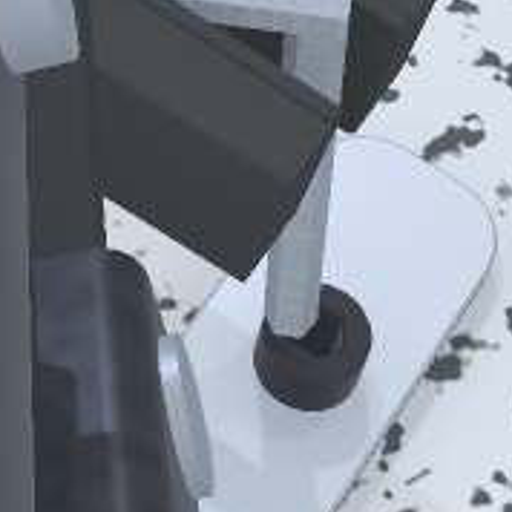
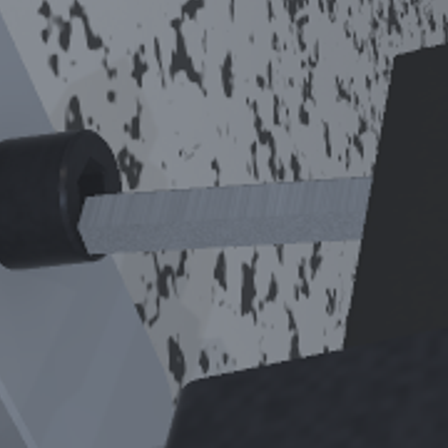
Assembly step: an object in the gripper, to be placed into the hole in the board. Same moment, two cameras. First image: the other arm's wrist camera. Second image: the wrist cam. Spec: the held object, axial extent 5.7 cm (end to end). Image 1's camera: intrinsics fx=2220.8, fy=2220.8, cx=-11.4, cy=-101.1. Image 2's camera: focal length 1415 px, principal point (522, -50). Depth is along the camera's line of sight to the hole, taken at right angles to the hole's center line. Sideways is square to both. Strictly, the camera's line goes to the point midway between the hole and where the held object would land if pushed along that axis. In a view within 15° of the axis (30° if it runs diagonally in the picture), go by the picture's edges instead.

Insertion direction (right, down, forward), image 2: [-0.98, 0.14, 0.15]

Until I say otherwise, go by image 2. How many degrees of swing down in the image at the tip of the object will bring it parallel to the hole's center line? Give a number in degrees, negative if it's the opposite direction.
3

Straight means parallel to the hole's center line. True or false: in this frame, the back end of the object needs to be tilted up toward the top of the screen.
True

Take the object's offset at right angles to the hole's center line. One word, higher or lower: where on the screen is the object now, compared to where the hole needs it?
lower

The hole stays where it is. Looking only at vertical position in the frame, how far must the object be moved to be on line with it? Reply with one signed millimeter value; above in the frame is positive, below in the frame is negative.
+3 mm

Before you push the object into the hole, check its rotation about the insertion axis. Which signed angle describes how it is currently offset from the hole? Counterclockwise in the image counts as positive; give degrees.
+23°

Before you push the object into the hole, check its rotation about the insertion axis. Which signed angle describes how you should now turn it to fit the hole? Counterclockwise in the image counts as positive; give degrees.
-23°
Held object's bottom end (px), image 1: (289, 318)
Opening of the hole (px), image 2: (95, 194)
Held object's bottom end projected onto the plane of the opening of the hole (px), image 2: (87, 225)

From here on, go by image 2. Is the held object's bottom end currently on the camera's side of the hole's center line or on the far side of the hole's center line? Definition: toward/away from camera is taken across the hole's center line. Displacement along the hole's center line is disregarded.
Camera's side
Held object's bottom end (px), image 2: (94, 224)
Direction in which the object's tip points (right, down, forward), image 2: [-0.95, 0.11, 0.30]
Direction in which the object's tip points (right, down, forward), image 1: [0.05, 0.69, 0.72]
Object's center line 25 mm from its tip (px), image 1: (301, 186)
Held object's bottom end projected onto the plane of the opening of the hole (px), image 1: (289, 321)
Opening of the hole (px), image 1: (317, 330)
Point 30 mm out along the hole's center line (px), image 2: (401, 157)
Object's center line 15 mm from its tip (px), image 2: (237, 215)

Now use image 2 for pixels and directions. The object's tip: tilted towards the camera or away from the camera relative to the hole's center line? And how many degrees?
9° away

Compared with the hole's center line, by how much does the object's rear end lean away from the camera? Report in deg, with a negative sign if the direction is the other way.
-9

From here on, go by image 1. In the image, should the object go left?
No

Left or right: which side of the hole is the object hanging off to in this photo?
left
